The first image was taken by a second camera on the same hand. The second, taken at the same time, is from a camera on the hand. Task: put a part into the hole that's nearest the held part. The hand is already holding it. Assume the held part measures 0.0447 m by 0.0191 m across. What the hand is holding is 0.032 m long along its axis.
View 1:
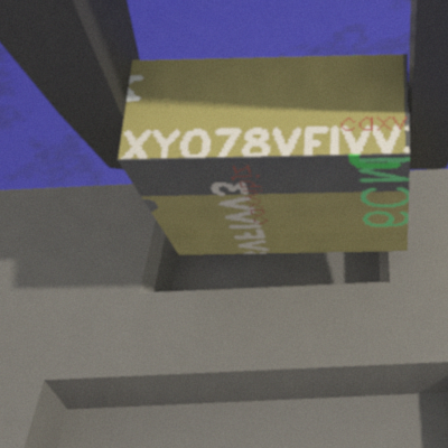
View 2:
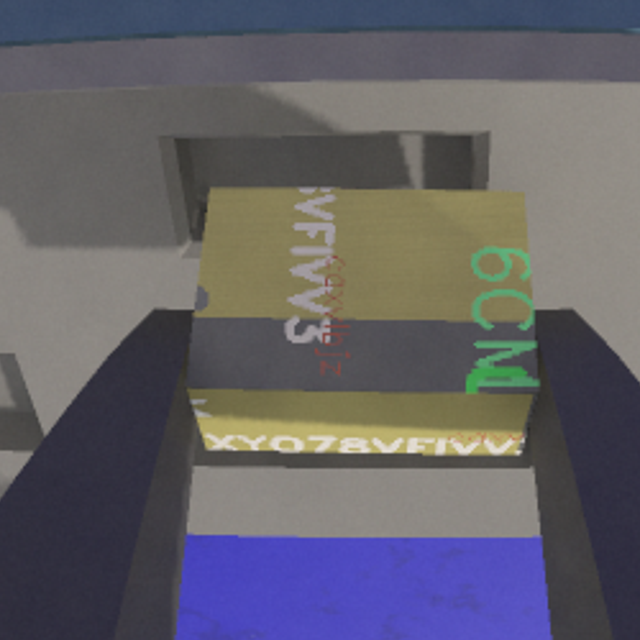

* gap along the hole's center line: 8.4 mm
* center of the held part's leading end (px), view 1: [294, 210]
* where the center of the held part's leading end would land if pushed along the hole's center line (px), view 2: [368, 194]
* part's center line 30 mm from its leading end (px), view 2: [362, 409]
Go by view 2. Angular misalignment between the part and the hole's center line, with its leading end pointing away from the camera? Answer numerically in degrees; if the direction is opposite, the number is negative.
-16
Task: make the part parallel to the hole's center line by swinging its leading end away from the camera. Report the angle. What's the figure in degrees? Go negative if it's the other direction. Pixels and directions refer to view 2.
16
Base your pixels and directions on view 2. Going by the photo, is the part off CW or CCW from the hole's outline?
It's off 2° CW.
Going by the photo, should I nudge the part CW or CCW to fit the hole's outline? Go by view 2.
Nudge it 2° CCW.
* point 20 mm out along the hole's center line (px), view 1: [250, 169]
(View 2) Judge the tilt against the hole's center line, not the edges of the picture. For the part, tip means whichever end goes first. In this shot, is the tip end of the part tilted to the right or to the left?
It's tilted to the left.
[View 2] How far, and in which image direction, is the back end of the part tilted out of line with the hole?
2° to the right
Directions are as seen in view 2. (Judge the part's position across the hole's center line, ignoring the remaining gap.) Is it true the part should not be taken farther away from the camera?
No
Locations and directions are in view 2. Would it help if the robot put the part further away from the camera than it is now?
Yes
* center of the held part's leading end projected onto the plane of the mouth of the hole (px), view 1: [299, 239]
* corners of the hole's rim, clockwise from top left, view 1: [165, 213], [376, 203], [379, 275], [150, 285]
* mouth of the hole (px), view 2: [326, 197]
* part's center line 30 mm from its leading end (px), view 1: [268, 114]
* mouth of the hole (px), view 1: [268, 243]
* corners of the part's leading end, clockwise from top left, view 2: [210, 187], [524, 190], [510, 266], [225, 262]
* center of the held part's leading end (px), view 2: [367, 227]
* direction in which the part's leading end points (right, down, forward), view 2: [0.02, -0.84, 0.54]
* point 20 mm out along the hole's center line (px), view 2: [317, 282]
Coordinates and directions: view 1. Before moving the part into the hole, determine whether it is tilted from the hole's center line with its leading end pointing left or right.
right
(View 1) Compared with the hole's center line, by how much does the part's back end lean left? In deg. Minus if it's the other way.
3
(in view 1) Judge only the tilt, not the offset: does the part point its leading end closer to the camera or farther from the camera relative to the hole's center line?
farther
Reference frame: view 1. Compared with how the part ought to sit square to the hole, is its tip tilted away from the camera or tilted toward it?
Away from the camera
